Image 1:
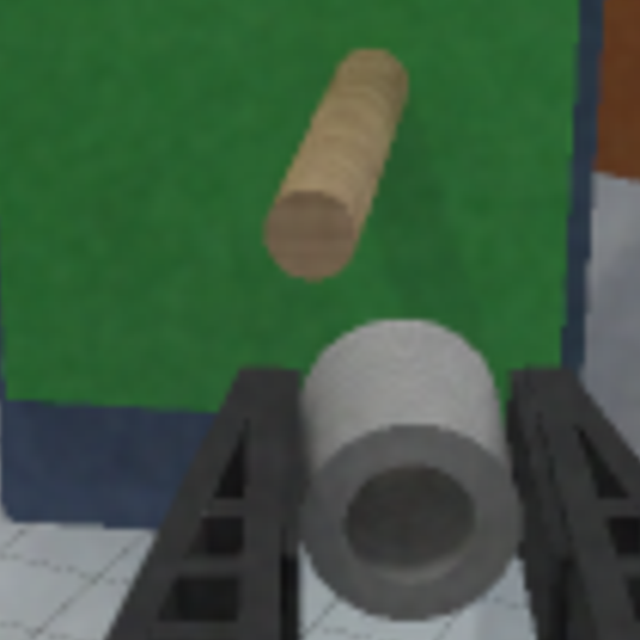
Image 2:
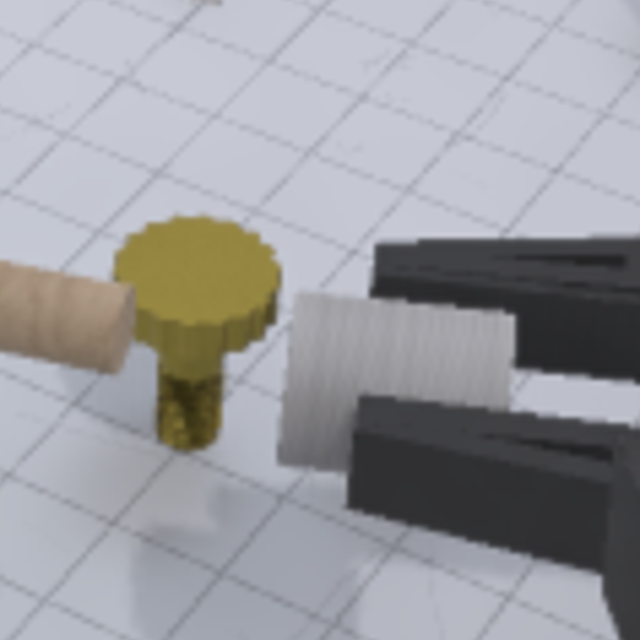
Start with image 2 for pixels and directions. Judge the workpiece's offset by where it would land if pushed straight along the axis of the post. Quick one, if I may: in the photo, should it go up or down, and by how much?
Up, 1.2 mm
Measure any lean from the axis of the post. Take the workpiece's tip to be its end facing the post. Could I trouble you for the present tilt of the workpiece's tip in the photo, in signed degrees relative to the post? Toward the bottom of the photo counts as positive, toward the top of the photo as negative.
+5°
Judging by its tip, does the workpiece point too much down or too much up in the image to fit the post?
down
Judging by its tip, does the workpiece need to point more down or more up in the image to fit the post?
up
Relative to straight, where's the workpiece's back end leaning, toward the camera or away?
It's leaning away from the camera.
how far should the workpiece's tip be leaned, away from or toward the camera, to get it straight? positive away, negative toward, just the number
+6°
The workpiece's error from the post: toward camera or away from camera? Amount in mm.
Away from camera, 14.2 mm.
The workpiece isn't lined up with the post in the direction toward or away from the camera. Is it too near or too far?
Too far
